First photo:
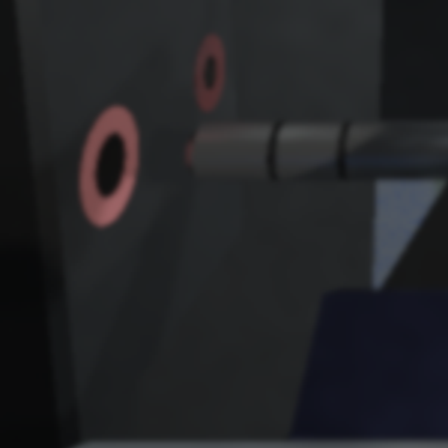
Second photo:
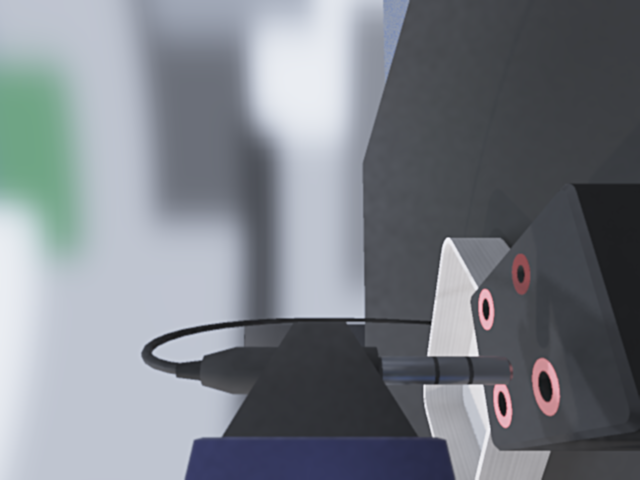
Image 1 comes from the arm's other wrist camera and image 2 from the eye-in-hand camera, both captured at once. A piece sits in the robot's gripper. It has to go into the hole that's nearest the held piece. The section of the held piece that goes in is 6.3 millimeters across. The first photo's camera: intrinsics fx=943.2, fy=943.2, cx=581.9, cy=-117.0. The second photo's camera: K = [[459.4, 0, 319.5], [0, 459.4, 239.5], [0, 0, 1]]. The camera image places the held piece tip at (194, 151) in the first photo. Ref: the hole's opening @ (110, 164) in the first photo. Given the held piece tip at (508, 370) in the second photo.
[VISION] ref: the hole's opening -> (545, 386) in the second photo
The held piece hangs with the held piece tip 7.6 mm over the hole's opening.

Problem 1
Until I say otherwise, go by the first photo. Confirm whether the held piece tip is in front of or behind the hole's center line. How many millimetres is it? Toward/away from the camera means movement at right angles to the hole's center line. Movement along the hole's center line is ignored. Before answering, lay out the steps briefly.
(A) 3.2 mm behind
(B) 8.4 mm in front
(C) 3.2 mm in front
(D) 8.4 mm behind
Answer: The first photo: tip at (194, 151), hole at (110, 164)
The second photo: tip at (508, 370), hole at (545, 386)
Let g be the gap along the axis, d the offset away from the first photo's camera, and s the offset downward in the first photo
s ≈ -1.4 mm
In the first photo it looks 8.2 mm out along the axis: 0.9 g + 0.43 d = 8.2
In the second photo it looks -3.5 mm across the axis (down is positive): -0.96 d + 0.28 s = -3.5
Solving: g = 7.6 mm, d = 3.2 mm
Answer: A

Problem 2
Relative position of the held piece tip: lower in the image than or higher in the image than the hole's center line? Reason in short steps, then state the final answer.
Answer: Tip at (194, 151), hole at (110, 164)
Gap along the axis ≈ 7.6 mm
Pushed straight in, it lands at (126, 151)
Its miss has a component of 13.9 px toward the top of the picture
Scale that way ≈ 9.65 px/mm
Offset = 13.9 / 9.65 = 1.4 mm
Answer: higher

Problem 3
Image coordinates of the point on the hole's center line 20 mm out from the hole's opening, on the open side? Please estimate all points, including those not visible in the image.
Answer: (297, 164)

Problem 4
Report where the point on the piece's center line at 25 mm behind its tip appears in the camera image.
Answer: (420, 151)

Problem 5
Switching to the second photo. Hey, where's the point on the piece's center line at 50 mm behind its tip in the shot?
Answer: (288, 370)

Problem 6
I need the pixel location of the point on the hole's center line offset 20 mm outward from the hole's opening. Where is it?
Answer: (456, 386)

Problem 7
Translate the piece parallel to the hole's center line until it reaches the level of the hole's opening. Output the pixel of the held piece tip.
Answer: (542, 370)

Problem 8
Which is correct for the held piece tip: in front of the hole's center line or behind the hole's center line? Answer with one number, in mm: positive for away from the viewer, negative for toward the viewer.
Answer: +0.6

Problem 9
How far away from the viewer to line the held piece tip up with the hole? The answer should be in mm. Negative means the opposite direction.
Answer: -0.6
